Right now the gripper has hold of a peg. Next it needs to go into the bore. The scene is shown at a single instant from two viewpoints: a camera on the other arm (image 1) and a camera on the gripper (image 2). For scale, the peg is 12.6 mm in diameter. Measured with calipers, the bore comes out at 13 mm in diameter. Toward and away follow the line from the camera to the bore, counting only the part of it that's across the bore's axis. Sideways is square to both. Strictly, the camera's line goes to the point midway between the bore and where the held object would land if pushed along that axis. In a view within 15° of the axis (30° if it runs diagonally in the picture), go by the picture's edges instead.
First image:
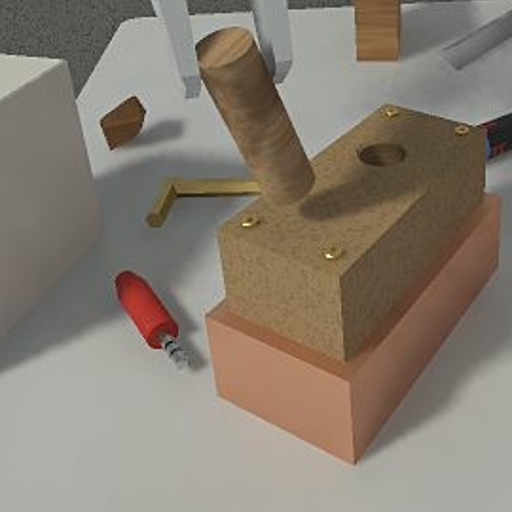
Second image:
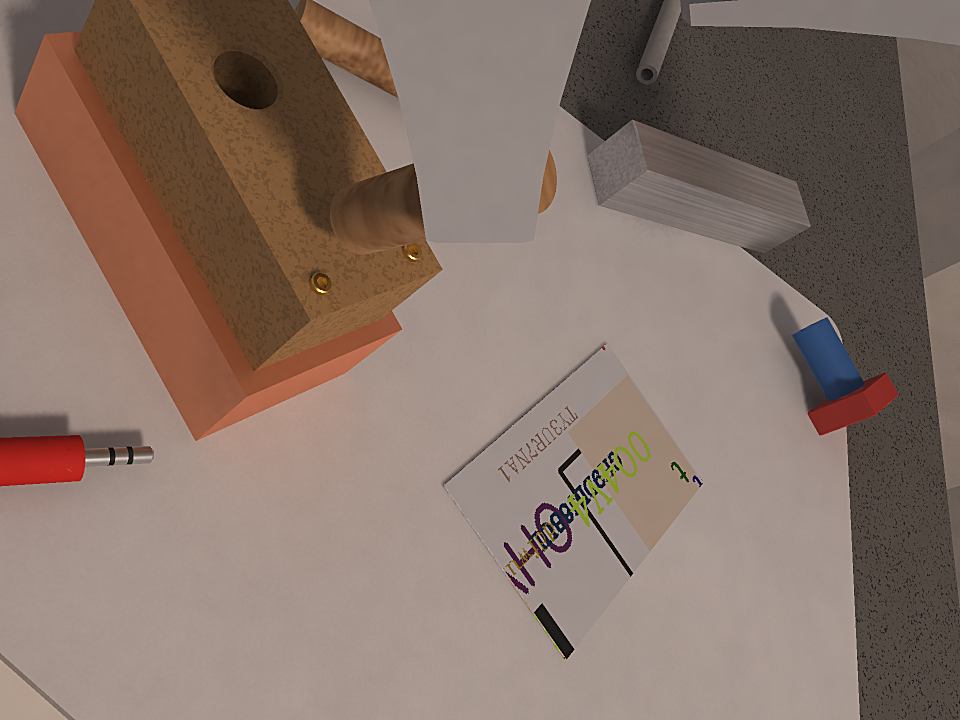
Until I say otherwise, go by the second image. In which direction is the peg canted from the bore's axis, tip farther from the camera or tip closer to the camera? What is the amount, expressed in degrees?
farther, 12°
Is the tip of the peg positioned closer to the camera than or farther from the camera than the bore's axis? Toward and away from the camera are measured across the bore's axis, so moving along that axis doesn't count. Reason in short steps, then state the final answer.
The second image: tip at [359, 219], bore at [248, 77]
The first image: tip at [289, 183], bore at [382, 152]
Let g be the gap along the axis, d the offset away from the second image's camera, and s the offset to the right in the second image
s ≈ 31.2 mm
In the second image it looks -8.7 mm out along the axis: 0.72 g + 0.69 d - 0.08 s = -8.7
In the first image it looks -21.9 mm across the axis (right is positive): 1.0 d - 0.08 s = -21.9
Solving: g = 10.0 mm, d = -19.4 mm
So: closer
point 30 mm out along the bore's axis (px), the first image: [379, 52]
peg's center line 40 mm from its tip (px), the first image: [224, 52]
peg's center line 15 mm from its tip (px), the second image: [412, 204]
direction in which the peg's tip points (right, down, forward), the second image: [-0.69, 0.06, 0.72]
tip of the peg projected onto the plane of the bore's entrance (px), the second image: [333, 245]
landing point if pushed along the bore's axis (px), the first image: [292, 219]
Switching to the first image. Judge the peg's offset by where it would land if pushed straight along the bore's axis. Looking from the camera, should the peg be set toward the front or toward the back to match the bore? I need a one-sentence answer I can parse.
It should be set toward the back.
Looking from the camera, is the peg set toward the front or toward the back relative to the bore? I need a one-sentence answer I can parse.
It is set toward the front.
